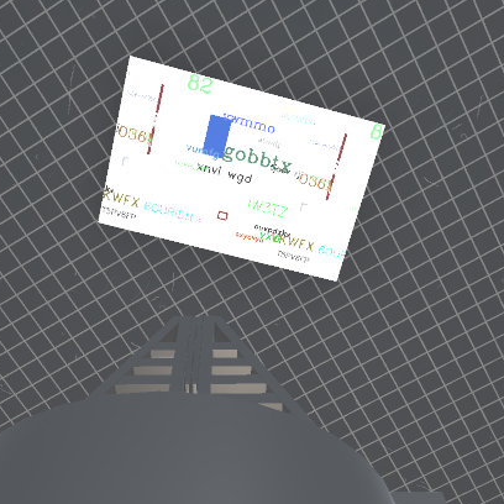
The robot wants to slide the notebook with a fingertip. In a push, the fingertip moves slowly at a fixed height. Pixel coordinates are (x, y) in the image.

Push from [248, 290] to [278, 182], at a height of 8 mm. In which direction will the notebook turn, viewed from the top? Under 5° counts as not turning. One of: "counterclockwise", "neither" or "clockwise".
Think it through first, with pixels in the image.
In the image, it goes mostly up.
The center of mass is at [238, 174].
The push's line passes right of the center of mass.
Pushing up, right of the center of mass, turns it counterclockwise.
Answer: counterclockwise
